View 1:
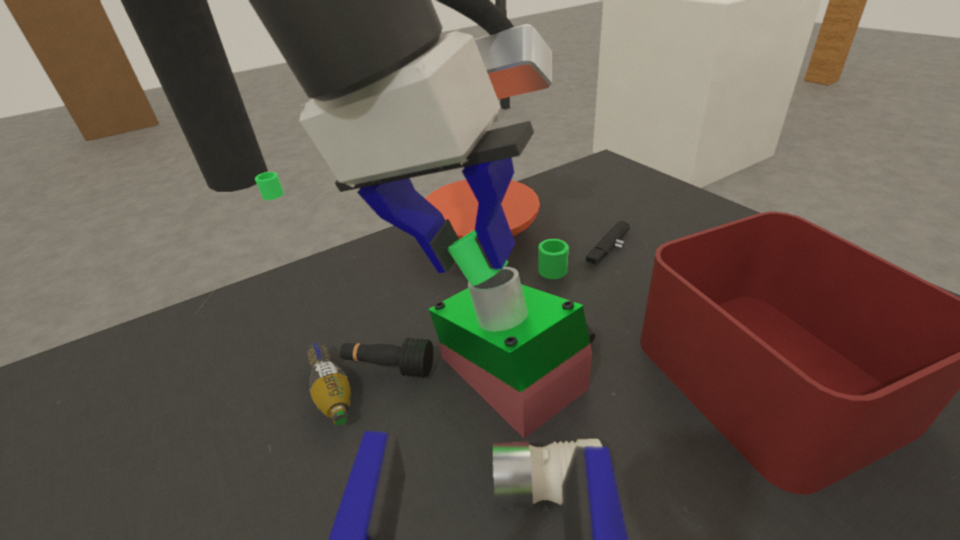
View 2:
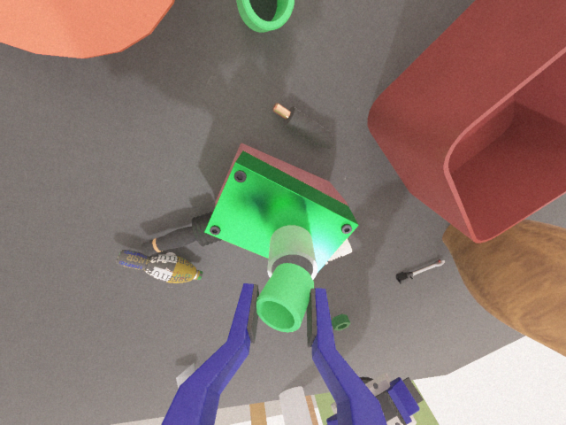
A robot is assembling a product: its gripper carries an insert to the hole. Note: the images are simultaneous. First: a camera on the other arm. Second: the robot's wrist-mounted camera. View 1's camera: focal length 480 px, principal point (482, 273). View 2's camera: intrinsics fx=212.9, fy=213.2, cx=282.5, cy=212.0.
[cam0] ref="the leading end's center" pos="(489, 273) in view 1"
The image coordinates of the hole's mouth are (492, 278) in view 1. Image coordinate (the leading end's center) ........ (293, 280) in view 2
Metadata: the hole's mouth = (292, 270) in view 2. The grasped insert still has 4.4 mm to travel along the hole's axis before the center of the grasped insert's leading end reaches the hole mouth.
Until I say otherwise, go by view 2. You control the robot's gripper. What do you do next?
Tilt the insert's tail end 22° right and 3° away from the camera, pivoting on its leading end. Shift the insert 3 mm toward the camera. Then guide it straight in.
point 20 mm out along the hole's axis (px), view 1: (483, 243)
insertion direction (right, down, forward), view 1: [0.24, 0.89, 0.39]
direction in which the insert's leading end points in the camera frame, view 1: [0.54, 0.83, 0.16]
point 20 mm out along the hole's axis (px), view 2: (293, 302)
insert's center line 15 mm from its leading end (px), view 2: (282, 302)
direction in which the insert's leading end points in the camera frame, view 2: [0.38, -0.44, 0.82]
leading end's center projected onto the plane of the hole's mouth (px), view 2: (293, 274)
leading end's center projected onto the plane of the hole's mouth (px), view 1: (491, 280)
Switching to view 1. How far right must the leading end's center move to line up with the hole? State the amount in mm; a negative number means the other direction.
1
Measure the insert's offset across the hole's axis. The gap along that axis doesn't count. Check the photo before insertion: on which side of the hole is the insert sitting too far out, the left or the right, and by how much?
The left, 1 mm
